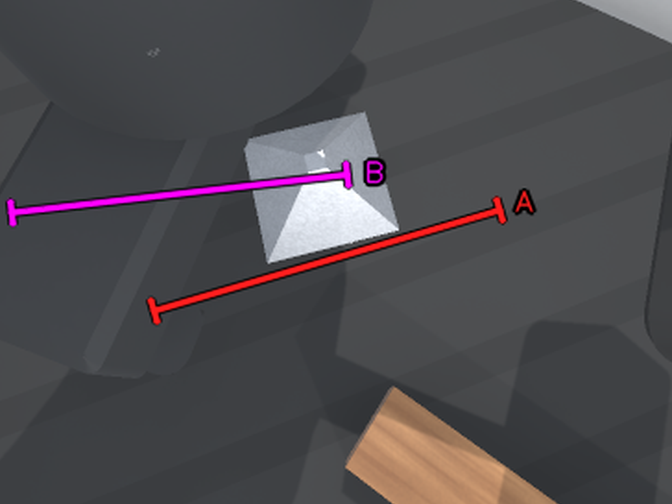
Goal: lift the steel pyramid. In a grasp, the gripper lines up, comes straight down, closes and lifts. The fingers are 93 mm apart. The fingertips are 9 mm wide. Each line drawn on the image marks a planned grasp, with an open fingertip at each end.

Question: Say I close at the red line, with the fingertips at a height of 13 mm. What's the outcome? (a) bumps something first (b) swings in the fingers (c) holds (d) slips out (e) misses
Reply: e
